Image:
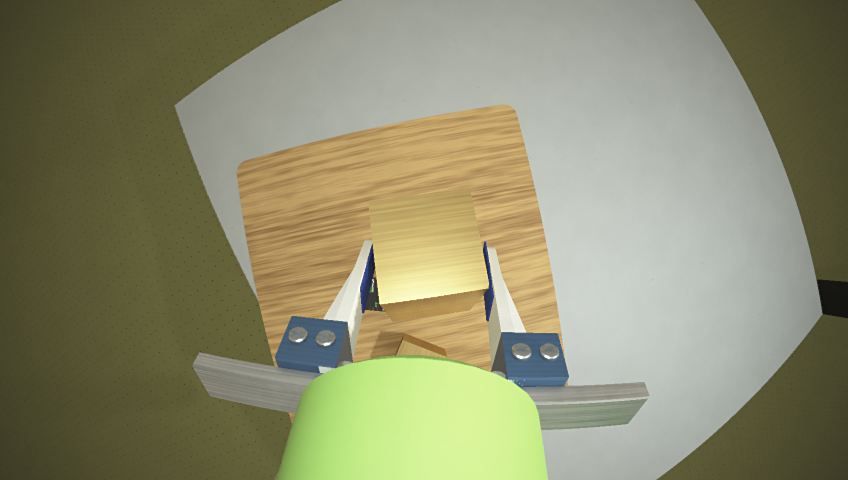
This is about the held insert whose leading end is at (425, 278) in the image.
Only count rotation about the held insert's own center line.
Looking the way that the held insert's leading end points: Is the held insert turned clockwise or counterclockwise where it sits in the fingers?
counterclockwise
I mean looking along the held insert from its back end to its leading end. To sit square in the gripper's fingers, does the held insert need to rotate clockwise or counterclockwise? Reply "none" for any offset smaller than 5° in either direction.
clockwise
